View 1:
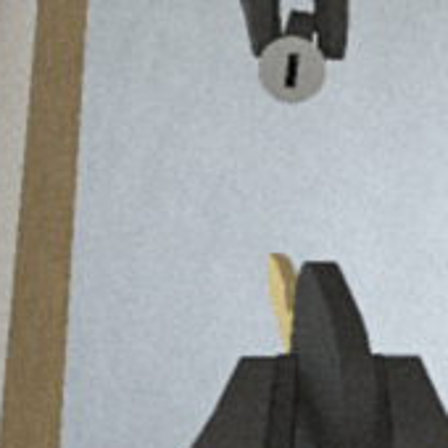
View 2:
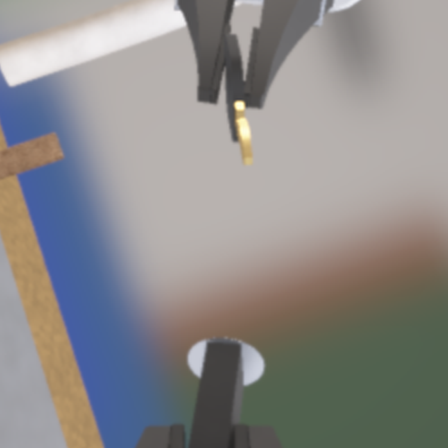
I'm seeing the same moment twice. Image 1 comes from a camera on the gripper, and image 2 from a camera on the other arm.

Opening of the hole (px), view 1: x=291, y=70
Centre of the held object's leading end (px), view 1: x=275, y=260
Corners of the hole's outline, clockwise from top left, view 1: x=288, y=51, x=300, y=53, x=295, y=89, x=283, y=87
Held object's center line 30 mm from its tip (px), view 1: x=315, y=388
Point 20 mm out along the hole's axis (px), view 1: x=285, y=99
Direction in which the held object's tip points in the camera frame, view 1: [-0.19, -0.25, 0.95]
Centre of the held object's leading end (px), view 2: x=248, y=161
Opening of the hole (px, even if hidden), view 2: x=225, y=363
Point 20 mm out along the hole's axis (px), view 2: x=238, y=277
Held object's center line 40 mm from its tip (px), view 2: x=232, y=78
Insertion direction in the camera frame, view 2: [-0.13, 0.64, -0.75]
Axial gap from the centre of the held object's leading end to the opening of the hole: 67.2 mm
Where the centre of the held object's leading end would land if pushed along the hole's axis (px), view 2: x=212, y=391
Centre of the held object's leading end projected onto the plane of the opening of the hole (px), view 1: x=301, y=113

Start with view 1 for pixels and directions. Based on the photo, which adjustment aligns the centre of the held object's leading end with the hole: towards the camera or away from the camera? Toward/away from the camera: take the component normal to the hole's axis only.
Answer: Towards

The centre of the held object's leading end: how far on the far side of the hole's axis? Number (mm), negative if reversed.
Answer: +7.7

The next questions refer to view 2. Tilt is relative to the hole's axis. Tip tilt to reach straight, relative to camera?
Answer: 2° away from the camera.

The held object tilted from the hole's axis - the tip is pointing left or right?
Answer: Right

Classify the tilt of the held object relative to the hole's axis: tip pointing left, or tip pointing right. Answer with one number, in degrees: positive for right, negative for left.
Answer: +12
